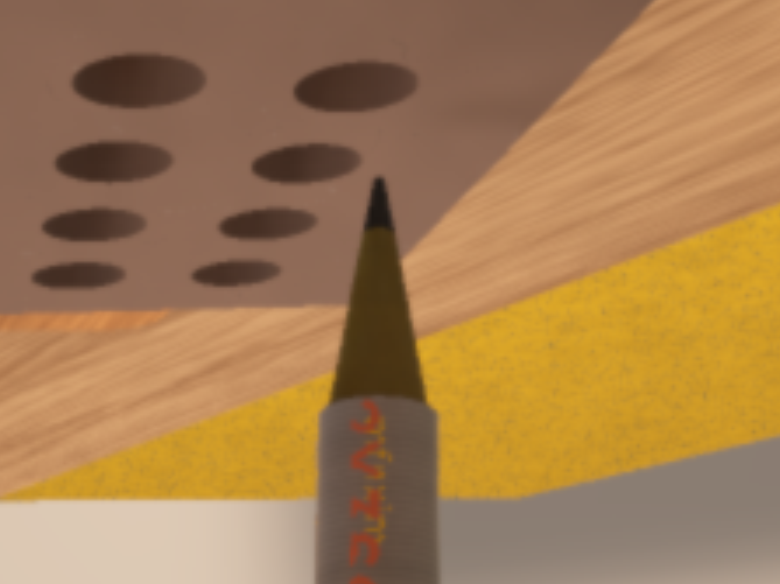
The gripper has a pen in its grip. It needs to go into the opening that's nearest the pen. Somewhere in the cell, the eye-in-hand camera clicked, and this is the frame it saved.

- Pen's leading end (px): (379, 179)
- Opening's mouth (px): (356, 88)
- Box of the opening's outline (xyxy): [293, 61, 418, 112]
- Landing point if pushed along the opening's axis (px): (372, 114)
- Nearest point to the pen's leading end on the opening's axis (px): (363, 156)
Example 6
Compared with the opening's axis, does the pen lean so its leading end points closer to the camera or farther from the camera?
Farther
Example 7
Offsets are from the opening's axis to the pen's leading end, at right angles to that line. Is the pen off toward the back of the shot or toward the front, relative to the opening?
Toward the back
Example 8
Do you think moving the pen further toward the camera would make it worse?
No
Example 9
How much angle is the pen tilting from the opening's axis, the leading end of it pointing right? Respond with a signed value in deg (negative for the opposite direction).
5
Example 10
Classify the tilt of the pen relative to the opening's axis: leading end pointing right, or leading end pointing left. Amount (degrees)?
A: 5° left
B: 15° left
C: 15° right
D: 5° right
D
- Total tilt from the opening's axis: 11°
